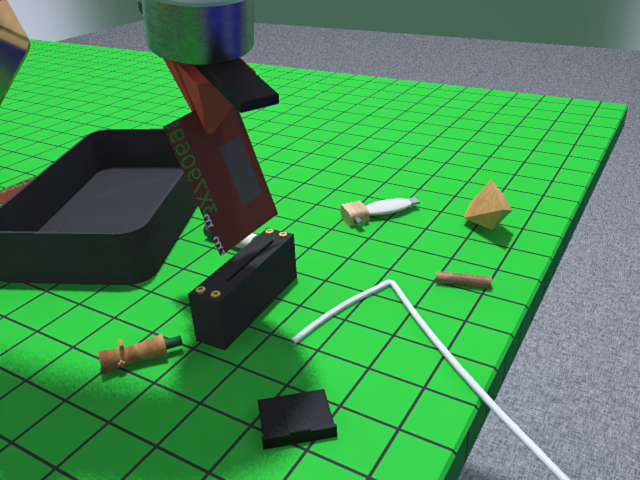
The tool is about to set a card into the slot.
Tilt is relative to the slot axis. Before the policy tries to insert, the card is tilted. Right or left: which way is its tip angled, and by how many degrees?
Right, 15 degrees
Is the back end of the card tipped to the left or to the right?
left
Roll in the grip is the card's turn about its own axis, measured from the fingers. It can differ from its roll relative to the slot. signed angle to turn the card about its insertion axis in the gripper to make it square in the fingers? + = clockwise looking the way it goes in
+22°
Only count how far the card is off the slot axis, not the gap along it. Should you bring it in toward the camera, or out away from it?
In toward the camera
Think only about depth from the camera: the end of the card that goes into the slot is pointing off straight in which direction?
Toward the camera
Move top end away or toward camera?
toward
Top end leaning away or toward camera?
away
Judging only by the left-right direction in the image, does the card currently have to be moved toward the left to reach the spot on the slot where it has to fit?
Yes
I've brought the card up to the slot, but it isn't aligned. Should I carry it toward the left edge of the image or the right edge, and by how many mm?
The left edge, 1 mm
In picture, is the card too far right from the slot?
Yes
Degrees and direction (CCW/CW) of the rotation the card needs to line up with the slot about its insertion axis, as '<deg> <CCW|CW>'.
12 CCW
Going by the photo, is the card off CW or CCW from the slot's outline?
It's off 12° CW.
